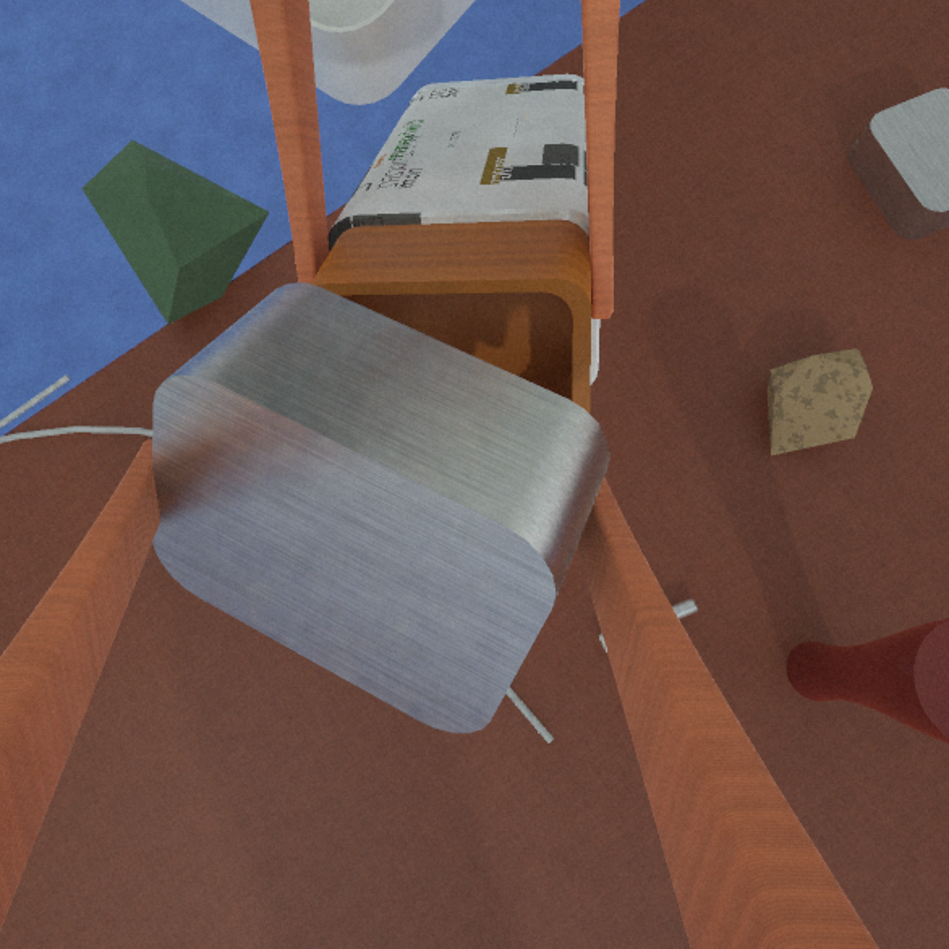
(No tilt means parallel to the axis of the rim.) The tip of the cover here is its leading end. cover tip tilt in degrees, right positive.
14.2
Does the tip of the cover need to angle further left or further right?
Further left
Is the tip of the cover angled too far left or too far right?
Too far right
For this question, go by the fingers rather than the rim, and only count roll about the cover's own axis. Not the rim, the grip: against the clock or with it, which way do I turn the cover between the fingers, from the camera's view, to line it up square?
against
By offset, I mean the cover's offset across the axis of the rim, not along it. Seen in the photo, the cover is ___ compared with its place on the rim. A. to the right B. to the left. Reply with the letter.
B
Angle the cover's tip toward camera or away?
away
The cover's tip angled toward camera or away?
toward
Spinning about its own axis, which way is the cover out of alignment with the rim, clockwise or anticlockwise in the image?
It's out clockwise.
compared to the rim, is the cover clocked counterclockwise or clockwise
clockwise
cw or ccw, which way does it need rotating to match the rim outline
ccw
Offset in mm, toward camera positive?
-1.2 mm
